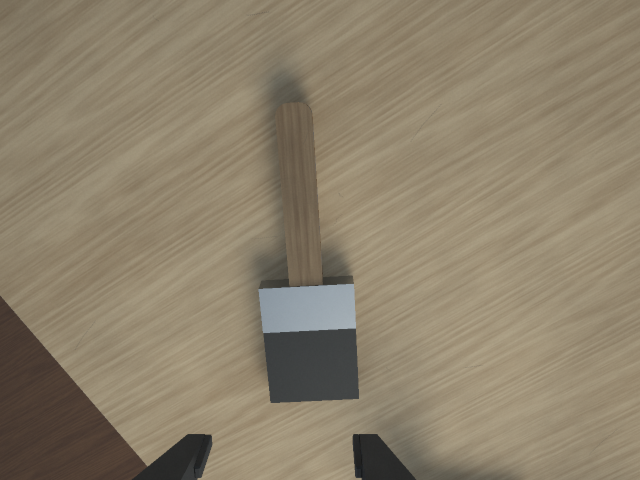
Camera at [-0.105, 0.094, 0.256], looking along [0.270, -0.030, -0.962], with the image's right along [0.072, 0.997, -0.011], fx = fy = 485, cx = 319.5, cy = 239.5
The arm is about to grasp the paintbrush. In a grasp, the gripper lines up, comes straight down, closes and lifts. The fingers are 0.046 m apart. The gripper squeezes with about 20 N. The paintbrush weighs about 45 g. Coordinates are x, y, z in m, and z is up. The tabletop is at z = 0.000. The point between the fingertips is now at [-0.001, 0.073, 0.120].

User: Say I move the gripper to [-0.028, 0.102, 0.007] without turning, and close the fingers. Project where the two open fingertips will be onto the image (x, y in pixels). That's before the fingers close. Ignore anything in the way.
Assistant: [306, 252] and [393, 251]

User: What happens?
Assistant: A finger hits the paintbrush on the way in.

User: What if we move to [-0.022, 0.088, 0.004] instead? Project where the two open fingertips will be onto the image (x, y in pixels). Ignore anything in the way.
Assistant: [283, 263] and [367, 262]

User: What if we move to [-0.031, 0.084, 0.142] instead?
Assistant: [220, 392] and [391, 392]

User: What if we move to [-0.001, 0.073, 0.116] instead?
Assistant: [215, 429] and [351, 429]

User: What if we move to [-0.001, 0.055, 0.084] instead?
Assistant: [189, 381] and [303, 380]
